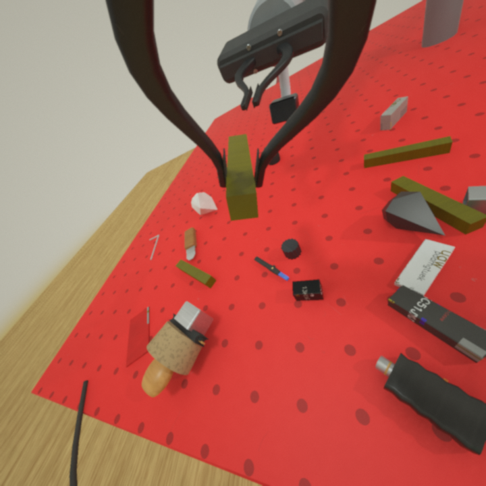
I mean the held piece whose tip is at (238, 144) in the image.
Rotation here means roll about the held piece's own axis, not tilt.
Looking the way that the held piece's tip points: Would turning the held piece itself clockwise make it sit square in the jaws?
Yes
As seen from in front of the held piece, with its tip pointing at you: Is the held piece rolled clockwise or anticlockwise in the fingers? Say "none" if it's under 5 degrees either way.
Clockwise
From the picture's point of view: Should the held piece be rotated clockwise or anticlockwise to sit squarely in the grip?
Clockwise
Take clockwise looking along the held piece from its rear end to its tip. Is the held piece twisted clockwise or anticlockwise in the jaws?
Anticlockwise
